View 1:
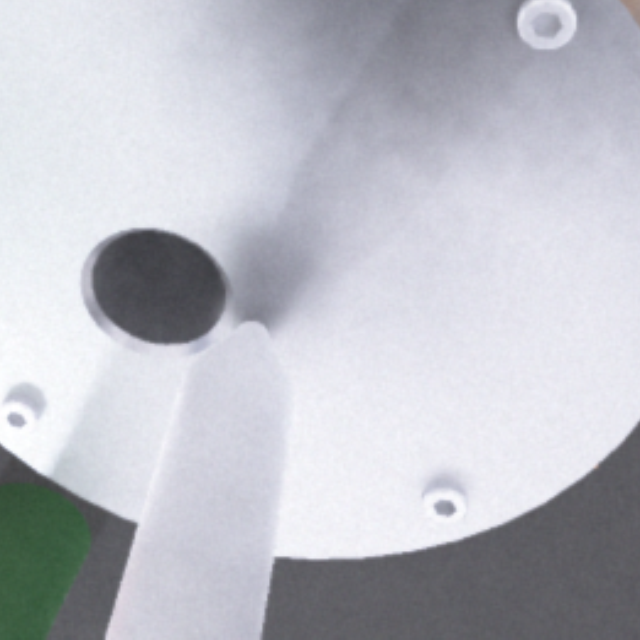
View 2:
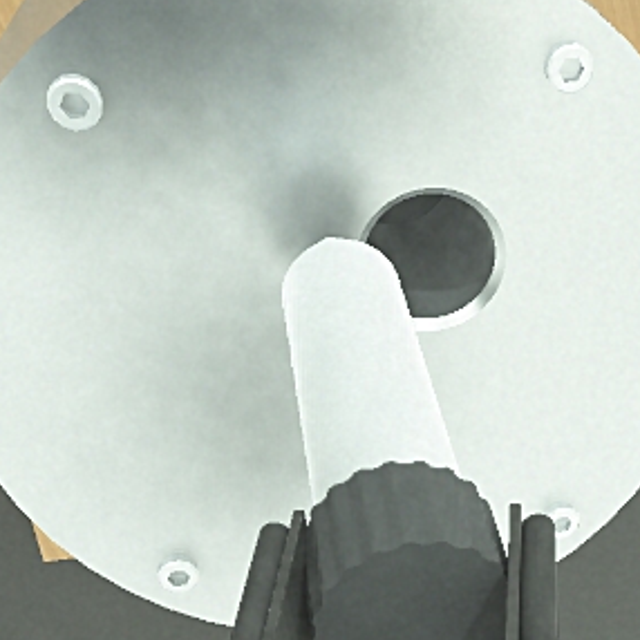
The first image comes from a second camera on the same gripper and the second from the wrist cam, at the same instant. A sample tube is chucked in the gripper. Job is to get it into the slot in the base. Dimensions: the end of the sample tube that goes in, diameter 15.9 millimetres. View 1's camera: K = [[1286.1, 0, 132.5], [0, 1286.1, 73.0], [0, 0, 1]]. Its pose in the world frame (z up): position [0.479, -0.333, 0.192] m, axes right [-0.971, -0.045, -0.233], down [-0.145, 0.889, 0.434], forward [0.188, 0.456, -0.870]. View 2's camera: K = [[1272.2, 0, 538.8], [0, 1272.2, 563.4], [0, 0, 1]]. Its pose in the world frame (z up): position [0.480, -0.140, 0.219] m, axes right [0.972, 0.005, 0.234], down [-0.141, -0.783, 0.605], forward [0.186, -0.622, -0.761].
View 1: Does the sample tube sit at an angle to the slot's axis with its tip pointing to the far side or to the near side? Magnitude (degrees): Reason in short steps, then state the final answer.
If it were straight, the sample tube would be seen about 38° from end-on
It's seen about 38° from end-on
Its back end leans 38 - 38 = 0°
Answer: 0 degrees

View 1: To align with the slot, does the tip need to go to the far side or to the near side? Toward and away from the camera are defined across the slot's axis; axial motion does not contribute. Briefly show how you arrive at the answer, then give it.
View 1: tip at (253, 332), slot at (155, 294)
View 2: tip at (331, 250), slot at (431, 261)
Let g be the gap along the axis, d the offset away from view 1's camera, and s the offset to the right in view 1
s ≈ 14.8 mm
In view 1 it looks 0.0 mm out along the axis: 0.62 g + 0.79 d - 0.05 s = 0.0
In view 2 it looks -6.7 mm out along the axis: 0.44 g - 0.8 d - 0.41 s = -6.7
Solving: g = 0.1 mm, d = 0.9 mm
Answer: Near side

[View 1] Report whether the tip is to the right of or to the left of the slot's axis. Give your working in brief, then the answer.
Tip at (253, 332), slot at (155, 294)
Gap along the axis ≈ 0.2 mm
Pushed straight in, it lands at (253, 331)
Its miss has a component of 104.3 px right
Scale that way ≈ 7.06 px/mm
Offset = 104.3 / 7.06 = 14.8 mm
Answer: Right
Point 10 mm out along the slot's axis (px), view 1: (139, 337)
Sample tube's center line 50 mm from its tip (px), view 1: (188, 615)
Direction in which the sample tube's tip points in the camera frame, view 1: [0.22, -0.44, 0.87]
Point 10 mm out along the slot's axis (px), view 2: (443, 291)
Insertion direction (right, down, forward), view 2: [-0.23, -0.61, 0.76]
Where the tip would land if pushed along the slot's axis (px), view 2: (331, 249)
